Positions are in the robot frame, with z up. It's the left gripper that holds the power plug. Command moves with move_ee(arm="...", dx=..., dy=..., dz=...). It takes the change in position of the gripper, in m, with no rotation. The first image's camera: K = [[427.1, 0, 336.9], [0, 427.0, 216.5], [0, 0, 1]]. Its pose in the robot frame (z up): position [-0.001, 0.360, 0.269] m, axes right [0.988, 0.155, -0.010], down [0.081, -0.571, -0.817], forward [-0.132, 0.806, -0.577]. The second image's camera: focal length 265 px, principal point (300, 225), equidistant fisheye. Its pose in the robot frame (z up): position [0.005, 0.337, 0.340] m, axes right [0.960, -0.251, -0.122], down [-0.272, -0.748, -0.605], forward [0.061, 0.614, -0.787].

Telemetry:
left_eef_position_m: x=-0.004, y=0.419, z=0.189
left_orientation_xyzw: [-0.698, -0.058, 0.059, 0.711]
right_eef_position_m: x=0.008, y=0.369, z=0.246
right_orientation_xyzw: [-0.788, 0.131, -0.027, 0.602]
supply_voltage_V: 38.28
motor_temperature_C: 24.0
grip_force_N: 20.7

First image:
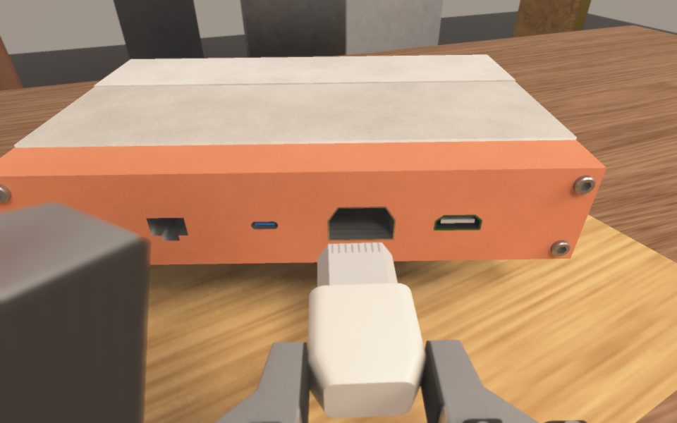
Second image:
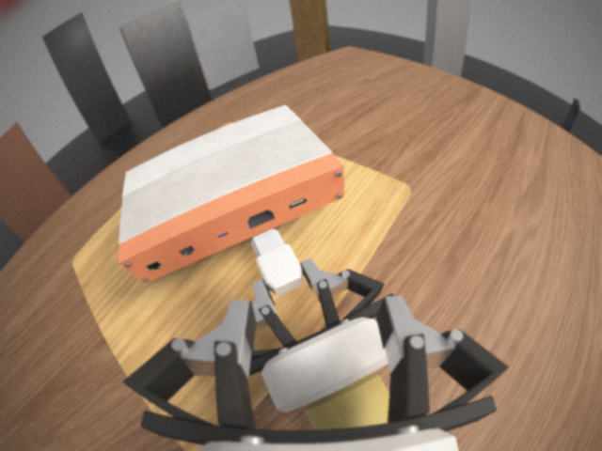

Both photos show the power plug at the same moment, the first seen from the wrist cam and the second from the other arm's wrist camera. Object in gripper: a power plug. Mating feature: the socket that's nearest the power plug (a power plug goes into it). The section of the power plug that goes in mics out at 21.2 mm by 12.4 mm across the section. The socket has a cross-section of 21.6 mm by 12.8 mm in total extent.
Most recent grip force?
20.7 N
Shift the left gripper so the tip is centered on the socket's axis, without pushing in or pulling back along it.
move_ee(arm="left", dx=0.003, dy=0.001, dz=-0.003)
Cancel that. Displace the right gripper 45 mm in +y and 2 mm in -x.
move_ee(arm="right", dx=-0.002, dy=0.045, dz=0.000)
